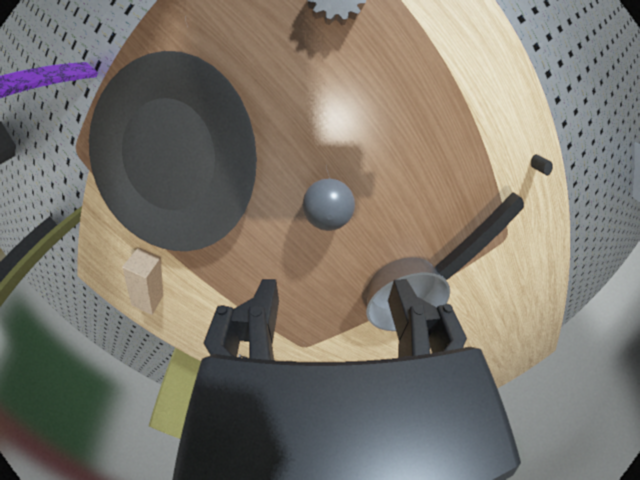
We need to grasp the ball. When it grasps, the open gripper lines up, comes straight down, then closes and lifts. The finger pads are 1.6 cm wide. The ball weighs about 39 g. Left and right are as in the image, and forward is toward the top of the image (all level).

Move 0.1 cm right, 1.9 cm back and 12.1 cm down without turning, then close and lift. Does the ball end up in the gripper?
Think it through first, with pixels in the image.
Open fingertips: (298, 212) and (357, 213)
Their height above the table: 2.8 cm
Way in: clear.
The fingers overlap it by 2.2 cm from their tips.
Width at the pads: 4.9 cm
Once gripped, the pads press on it about 10° from head-on.
Weight: about 39 g
Center of mass: (328, 204), 0.7 cm horizontally from the middle of where it's gripped
The pads can hold that.
Answer: Yes

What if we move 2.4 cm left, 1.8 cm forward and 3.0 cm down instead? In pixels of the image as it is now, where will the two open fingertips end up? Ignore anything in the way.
(239, 228) and (340, 229)

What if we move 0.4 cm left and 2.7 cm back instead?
(277, 322) and (375, 322)
